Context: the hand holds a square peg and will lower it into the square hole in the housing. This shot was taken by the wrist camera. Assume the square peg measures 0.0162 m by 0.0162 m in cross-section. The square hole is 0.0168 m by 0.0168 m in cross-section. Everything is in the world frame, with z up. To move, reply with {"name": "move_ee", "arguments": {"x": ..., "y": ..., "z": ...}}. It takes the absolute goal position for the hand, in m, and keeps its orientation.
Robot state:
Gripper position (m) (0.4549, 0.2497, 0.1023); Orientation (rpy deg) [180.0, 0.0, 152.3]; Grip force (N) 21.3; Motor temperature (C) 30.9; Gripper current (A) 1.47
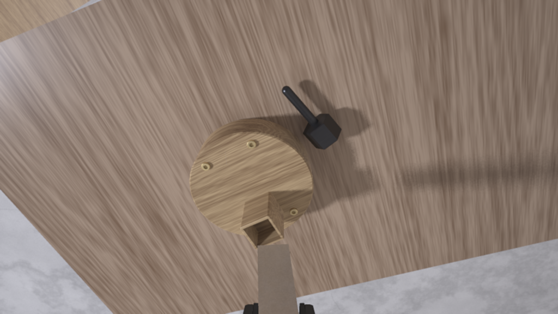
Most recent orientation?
[180.0, 0.0, 152.3]
